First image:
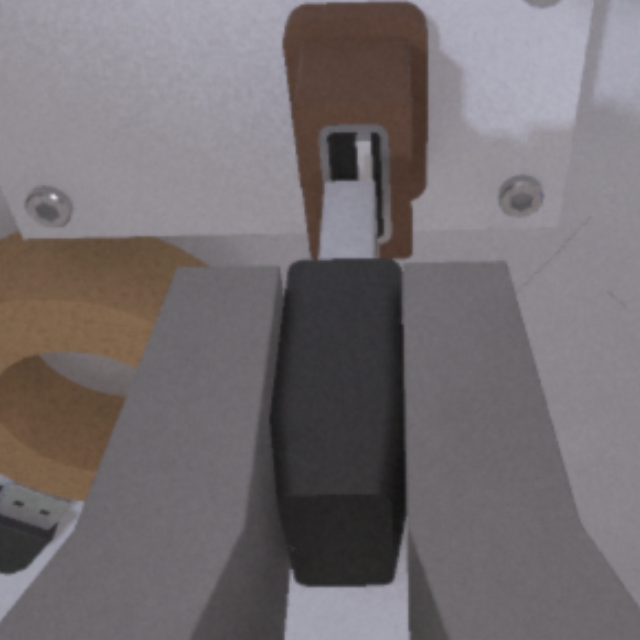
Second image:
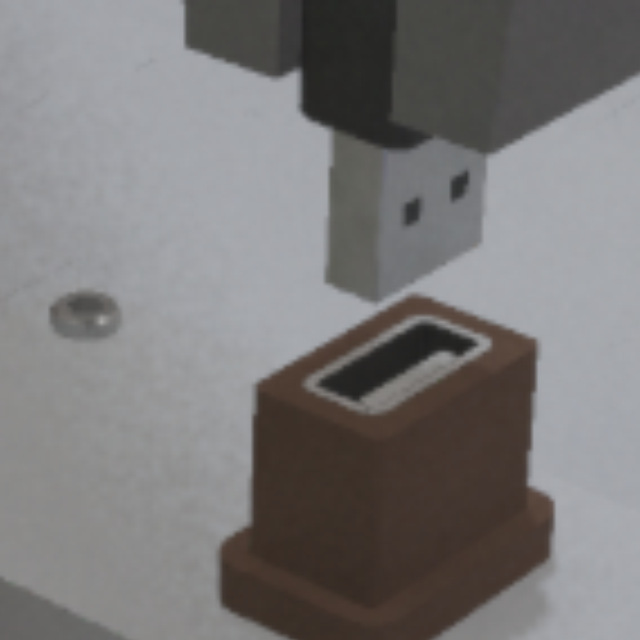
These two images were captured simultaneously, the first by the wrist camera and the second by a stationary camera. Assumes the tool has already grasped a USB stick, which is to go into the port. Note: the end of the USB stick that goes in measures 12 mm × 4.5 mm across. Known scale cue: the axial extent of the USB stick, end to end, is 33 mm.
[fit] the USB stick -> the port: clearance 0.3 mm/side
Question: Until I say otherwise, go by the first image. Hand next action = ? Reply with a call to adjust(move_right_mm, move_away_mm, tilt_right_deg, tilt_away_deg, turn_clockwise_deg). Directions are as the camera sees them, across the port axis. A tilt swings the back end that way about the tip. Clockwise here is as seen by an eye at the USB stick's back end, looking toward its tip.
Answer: adjust(0.1, 0.1, 0, 0, 0)

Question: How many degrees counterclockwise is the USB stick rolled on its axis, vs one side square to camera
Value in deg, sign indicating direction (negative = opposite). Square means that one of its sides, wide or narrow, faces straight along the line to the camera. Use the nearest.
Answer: +5
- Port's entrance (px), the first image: [356, 188]
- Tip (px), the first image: [353, 233]
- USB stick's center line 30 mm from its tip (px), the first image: [341, 501]
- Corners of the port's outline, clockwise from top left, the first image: [326, 132], [380, 131], [384, 237], [336, 238]
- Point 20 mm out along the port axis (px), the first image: [350, 327]
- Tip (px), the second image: [403, 265]
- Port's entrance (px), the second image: [398, 364]
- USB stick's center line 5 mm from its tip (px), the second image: [407, 198]
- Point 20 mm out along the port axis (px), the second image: [413, 96]
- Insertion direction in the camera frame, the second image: [-0.02, 0.90, 0.44]
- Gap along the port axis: 7 mm
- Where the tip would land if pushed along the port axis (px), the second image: [398, 362]
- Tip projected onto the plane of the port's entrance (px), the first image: [355, 187]
